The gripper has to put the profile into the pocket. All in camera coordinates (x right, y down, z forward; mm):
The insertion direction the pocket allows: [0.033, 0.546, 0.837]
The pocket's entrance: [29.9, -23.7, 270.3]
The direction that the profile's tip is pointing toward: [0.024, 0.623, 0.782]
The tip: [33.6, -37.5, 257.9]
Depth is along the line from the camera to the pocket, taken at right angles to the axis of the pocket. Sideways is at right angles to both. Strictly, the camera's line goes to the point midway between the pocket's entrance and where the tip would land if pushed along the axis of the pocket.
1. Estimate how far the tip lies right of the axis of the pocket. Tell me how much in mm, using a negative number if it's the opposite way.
4
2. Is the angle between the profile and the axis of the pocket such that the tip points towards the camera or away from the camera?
Towards
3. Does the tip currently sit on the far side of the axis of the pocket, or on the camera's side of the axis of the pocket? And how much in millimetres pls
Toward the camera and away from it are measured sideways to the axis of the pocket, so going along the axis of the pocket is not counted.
Far side, 5 mm
